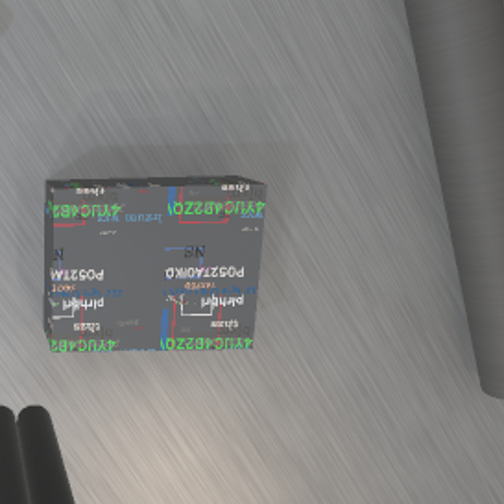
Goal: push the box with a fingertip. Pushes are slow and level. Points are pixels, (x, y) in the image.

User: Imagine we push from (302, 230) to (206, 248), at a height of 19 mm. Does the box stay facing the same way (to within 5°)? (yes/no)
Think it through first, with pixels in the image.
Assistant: In the image, it goes mostly left.
The center of mass is at (146, 262).
The push's line passes through the center of mass.
Pushing left, through the center of mass, slides it with almost no turn.
Answer: yes
